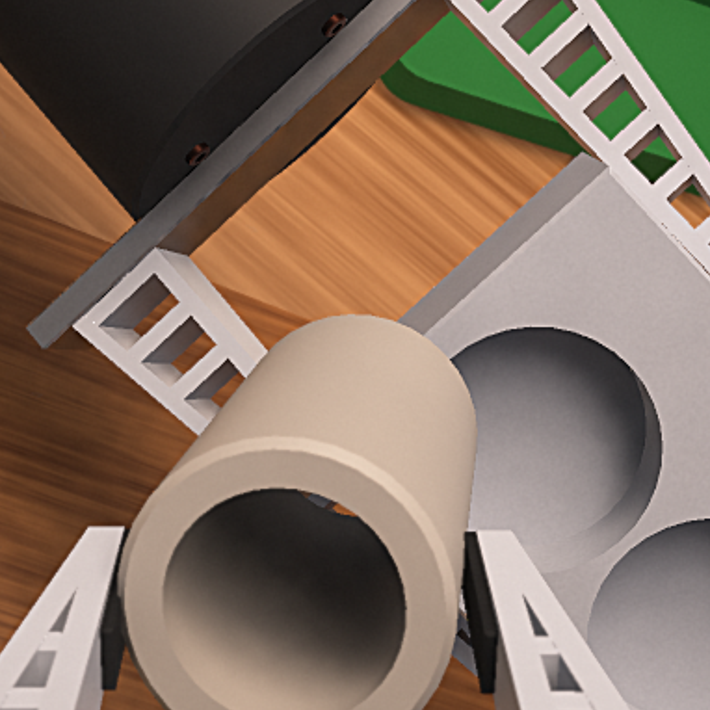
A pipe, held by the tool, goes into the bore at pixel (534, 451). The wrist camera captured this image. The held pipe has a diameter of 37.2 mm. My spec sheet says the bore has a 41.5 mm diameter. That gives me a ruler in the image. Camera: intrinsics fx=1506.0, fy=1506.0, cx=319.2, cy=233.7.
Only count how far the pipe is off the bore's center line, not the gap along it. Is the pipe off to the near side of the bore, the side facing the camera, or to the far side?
near
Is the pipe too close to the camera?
Yes.
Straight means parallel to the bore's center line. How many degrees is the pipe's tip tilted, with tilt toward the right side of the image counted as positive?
6°
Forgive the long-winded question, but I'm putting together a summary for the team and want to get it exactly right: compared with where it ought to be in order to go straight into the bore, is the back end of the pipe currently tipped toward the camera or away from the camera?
Toward
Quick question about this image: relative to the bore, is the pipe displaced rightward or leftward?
It's displaced leftward.
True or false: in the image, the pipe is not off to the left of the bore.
False
